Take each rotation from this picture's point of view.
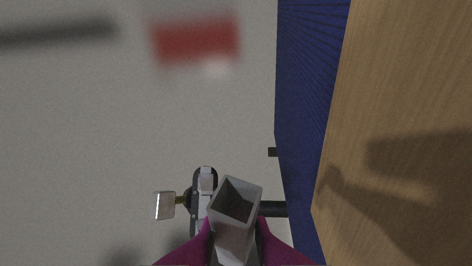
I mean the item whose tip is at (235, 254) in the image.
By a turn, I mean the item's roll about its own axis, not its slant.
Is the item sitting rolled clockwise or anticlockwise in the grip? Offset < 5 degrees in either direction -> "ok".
Clockwise
